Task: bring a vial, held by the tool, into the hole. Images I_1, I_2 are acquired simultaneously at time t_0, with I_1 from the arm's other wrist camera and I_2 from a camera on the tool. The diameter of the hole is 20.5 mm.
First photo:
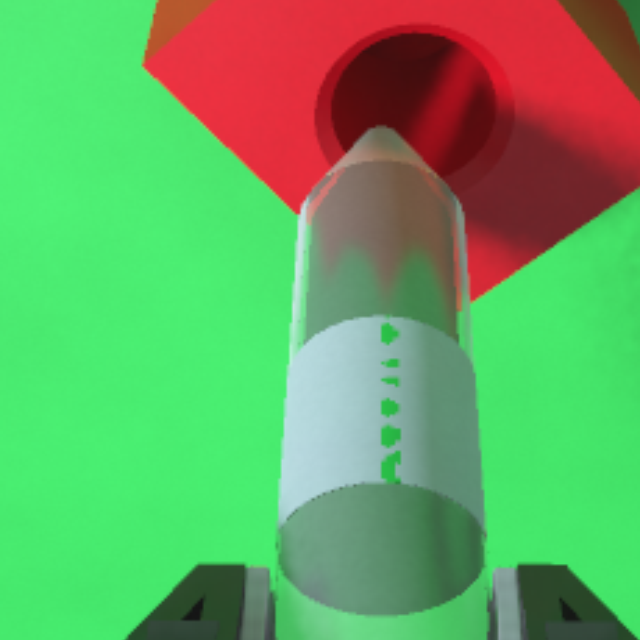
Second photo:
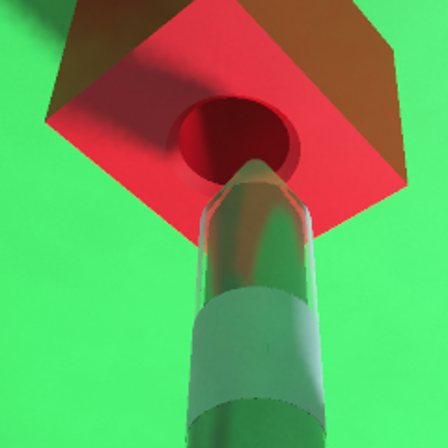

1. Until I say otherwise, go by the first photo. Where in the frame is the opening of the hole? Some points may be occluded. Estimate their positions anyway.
[414, 118]
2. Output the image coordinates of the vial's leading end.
[381, 142]
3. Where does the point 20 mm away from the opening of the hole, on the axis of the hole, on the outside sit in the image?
[422, 203]
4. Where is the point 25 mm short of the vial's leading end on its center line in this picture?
[381, 277]
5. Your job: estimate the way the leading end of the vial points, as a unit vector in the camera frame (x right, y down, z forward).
[0.02, -0.71, 0.70]
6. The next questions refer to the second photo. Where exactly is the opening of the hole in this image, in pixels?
[233, 151]
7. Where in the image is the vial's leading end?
[255, 170]
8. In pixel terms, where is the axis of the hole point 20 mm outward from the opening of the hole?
[228, 227]
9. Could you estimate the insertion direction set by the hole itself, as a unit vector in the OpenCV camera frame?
[0.05, -0.78, 0.62]
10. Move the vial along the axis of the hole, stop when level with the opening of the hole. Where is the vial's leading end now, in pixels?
[256, 150]
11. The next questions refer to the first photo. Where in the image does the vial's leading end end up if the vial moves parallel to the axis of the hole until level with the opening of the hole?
[379, 120]
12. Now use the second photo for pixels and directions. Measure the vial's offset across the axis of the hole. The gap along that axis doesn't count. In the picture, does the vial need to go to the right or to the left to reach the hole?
It needs to go to the left.
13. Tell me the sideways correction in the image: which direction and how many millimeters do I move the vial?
Left, 4 mm
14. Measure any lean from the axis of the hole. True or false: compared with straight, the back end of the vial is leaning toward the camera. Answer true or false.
true
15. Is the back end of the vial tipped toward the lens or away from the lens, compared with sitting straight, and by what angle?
Toward the lens, 6.0°
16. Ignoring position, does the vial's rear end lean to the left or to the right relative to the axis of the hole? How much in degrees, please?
1.3 deg right
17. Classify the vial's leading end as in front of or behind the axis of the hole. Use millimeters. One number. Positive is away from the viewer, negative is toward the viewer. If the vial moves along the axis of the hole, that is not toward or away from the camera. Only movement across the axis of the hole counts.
0
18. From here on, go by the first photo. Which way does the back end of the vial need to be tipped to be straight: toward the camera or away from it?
The back end needs to be tipped toward the camera.
